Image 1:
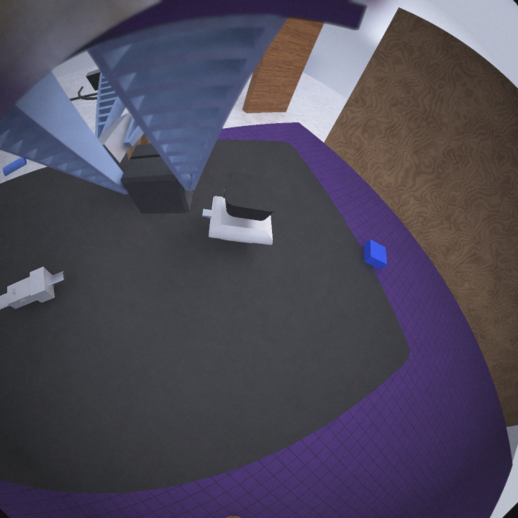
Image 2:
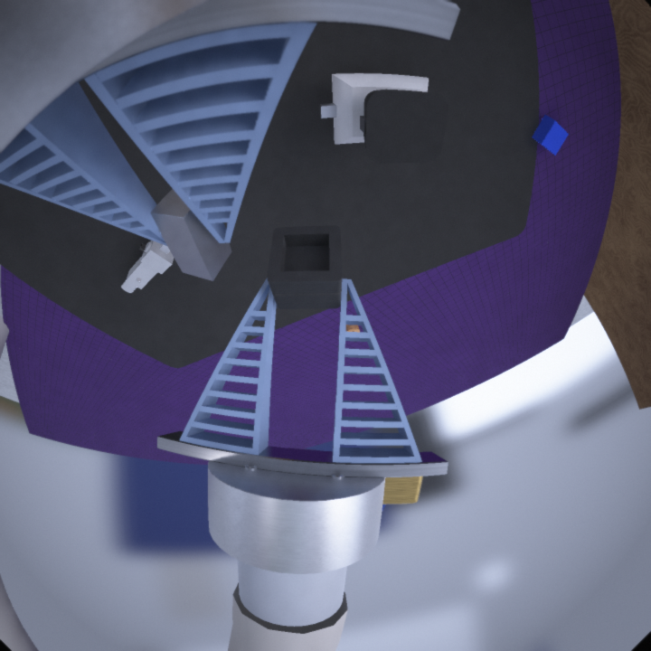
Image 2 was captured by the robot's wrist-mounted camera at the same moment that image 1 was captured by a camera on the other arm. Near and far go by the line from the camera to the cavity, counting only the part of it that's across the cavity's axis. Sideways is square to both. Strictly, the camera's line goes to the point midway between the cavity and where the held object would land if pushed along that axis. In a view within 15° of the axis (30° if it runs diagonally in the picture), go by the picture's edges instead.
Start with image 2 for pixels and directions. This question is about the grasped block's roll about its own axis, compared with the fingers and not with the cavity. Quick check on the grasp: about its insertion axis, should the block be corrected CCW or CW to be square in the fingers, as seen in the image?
CCW
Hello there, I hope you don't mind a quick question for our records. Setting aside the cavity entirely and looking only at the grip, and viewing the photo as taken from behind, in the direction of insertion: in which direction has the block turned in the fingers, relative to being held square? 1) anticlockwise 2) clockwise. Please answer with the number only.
2
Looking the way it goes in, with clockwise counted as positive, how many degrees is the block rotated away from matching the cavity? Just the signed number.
+18
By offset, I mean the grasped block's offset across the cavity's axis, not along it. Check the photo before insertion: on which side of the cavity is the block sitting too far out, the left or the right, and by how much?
The left, 39.1 mm
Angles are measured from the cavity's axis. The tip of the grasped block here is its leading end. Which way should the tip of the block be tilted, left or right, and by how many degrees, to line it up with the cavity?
Right, 4 degrees
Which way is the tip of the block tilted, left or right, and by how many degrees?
Left, 4 degrees
